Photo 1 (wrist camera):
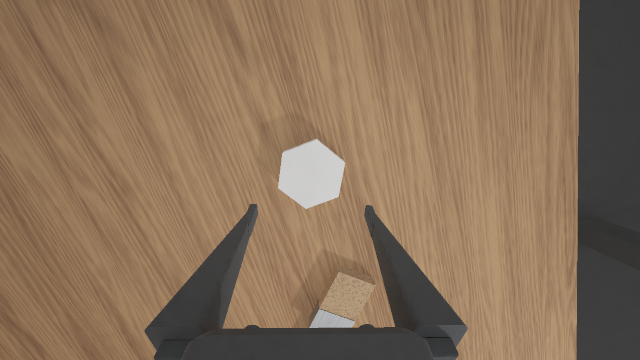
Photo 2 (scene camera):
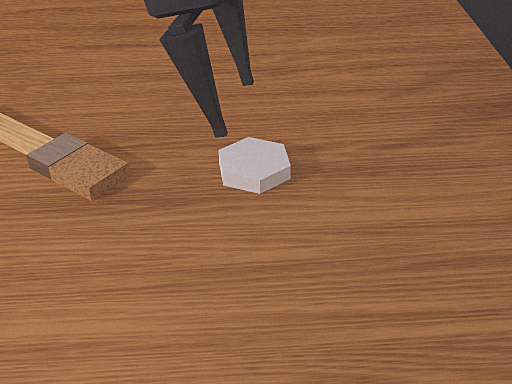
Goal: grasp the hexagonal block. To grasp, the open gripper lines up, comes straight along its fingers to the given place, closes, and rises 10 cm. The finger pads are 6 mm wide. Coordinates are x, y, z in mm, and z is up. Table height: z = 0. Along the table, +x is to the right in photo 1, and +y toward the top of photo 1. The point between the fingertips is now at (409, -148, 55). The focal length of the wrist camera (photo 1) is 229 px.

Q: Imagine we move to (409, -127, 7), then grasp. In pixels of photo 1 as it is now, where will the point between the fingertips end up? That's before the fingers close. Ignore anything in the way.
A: (311, 165)

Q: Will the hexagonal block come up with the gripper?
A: Yes.
